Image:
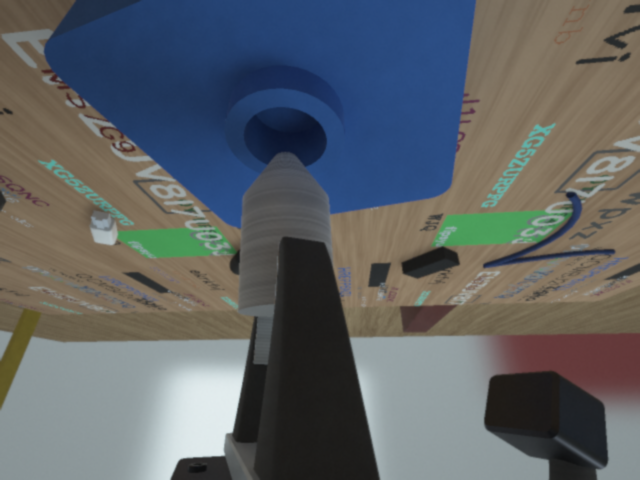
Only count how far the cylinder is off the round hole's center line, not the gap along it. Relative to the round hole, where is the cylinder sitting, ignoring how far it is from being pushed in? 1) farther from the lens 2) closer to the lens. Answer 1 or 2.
1
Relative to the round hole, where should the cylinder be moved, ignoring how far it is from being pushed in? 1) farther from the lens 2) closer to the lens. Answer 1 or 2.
2
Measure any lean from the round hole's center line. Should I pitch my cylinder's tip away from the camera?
Yes.
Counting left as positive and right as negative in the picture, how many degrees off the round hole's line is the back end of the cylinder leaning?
-4°
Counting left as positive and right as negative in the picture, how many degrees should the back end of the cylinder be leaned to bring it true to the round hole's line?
4°
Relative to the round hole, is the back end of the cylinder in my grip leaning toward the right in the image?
Yes
